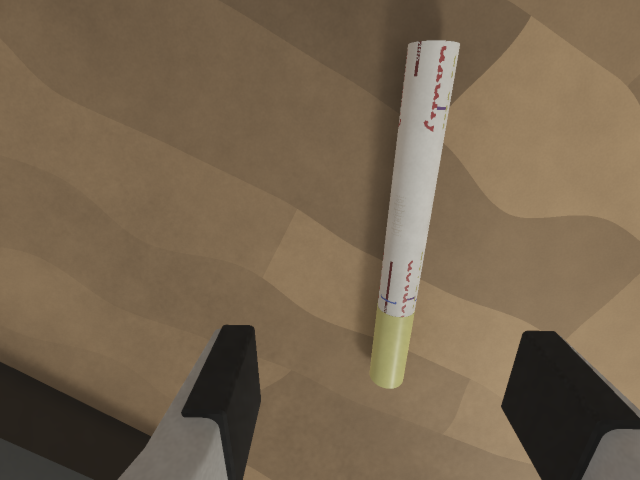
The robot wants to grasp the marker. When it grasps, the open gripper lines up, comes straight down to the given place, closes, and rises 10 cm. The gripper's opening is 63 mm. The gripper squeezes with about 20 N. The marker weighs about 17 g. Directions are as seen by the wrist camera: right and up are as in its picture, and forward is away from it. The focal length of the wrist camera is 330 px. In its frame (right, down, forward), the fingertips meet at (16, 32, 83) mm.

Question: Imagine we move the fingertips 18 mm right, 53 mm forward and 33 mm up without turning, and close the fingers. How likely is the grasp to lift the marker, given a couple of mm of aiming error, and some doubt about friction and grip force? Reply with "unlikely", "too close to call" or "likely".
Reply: likely

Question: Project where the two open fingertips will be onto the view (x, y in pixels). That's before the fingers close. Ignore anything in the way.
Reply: (325, 237) and (479, 239)
